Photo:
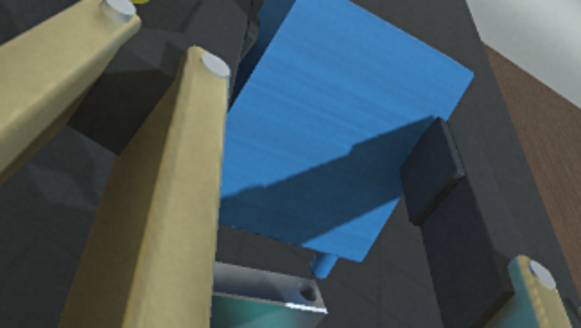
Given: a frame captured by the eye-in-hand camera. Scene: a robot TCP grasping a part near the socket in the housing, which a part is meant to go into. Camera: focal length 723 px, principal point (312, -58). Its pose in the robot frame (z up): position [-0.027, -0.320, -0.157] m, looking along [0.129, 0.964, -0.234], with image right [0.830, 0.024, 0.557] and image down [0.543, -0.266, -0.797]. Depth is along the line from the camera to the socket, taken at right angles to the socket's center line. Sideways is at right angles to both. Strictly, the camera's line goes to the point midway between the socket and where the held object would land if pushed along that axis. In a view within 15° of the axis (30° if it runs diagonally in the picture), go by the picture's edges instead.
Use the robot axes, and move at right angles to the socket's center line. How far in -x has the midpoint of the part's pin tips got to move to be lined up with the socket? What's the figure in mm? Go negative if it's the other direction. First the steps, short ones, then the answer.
Move right ≈ 0.2 mm, along [0.95, -0.32, 0.00]
Move away from the camera ≈ -4.6 mm, along [0.32, 0.95, 0.00]
x: 0.2 × 0.95 + -4.6 × 0.32 = -1.3 mm
Answer: 1.3
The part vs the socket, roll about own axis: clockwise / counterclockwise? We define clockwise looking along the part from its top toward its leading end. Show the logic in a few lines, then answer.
Across its leading end, its midline runs from (157, 233) to (323, 275)
Matched to the socket, that would run from (156, 231) to (324, 277)
So it's rolled about 2° counterclockwise
Answer: Counterclockwise
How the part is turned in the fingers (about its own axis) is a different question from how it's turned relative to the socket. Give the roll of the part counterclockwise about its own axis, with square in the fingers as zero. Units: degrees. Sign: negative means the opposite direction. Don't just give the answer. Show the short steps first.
Across its leading end, its midline runs from (157, 233) to (323, 275)
Square in the fingers, that would run from (152, 207) to (337, 302)
So it's rolled about 24° counterclockwise
Answer: 24
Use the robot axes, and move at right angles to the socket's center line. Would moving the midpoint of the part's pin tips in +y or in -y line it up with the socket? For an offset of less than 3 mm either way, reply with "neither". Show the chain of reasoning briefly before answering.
Move right ≈ 0.2 mm, along [0.95, -0.32, 0.00]
Move away from the camera ≈ -4.6 mm, along [0.32, 0.95, 0.00]
y: 0.2 × -0.32 + -4.6 × 0.95 = -4.4 mm
Answer: -y
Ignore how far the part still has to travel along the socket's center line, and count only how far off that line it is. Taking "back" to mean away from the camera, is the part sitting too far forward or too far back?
too far back
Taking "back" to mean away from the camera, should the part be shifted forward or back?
forward
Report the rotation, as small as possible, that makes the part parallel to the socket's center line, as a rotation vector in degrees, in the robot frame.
[14, 2, 0]
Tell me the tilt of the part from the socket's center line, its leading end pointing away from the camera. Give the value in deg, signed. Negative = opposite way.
-12
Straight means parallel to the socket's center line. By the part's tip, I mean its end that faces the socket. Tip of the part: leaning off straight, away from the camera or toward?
Toward
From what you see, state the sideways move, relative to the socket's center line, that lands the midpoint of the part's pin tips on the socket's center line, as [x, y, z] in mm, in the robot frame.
[-1.3, -4.4, 0.0]
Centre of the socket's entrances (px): (230, 279)
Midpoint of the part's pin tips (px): (246, 256)
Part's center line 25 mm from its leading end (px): (312, 147)
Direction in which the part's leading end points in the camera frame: [-0.52, 0.86, 0.00]
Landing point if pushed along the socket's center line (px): (239, 266)
